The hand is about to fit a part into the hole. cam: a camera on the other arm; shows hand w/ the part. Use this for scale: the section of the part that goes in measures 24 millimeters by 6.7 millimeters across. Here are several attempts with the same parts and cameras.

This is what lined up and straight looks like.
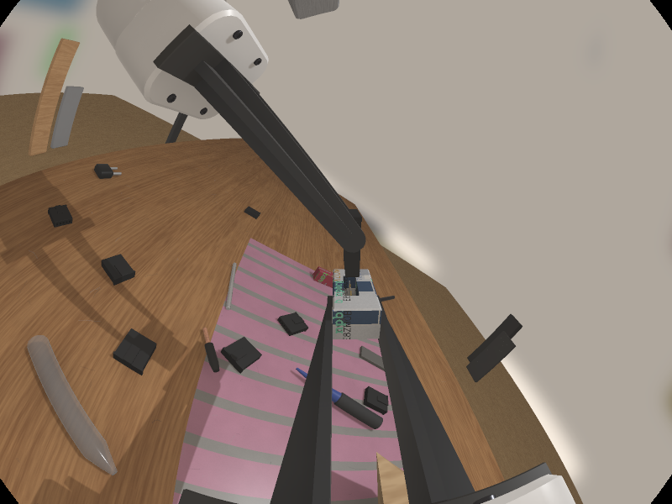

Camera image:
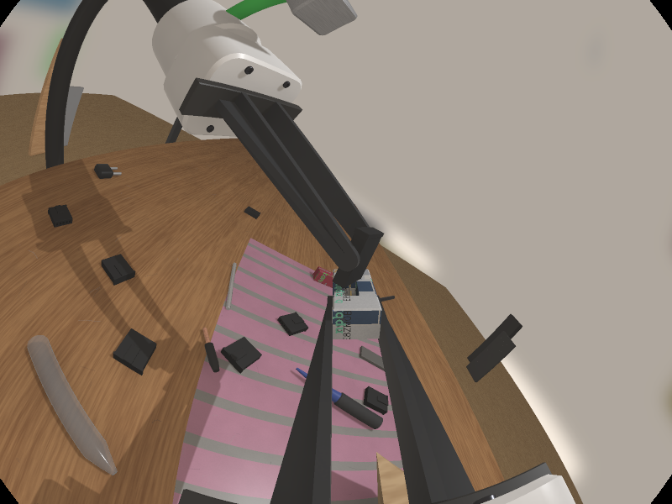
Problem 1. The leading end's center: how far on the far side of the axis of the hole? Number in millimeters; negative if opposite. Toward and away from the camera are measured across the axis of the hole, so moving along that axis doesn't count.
-1

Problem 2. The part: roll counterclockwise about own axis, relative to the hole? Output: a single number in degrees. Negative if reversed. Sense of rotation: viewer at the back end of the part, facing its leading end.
-28
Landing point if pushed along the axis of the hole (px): (347, 285)

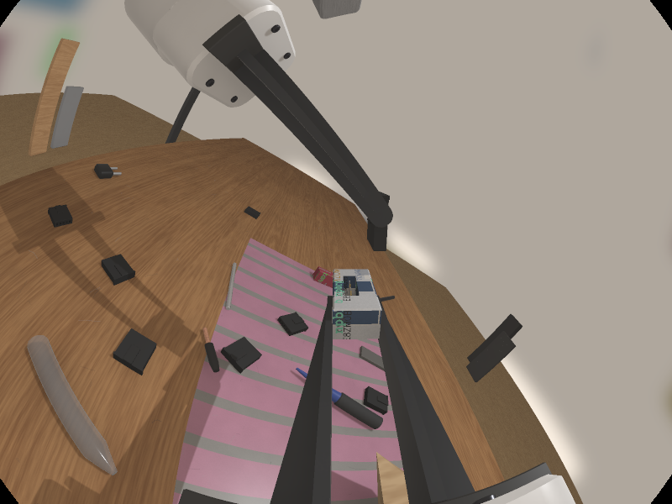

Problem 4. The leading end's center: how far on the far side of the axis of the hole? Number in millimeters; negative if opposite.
15

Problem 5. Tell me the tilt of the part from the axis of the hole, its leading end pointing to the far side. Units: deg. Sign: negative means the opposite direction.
1

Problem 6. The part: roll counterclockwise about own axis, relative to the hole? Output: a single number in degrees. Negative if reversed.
1
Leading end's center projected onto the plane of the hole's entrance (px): (374, 275)
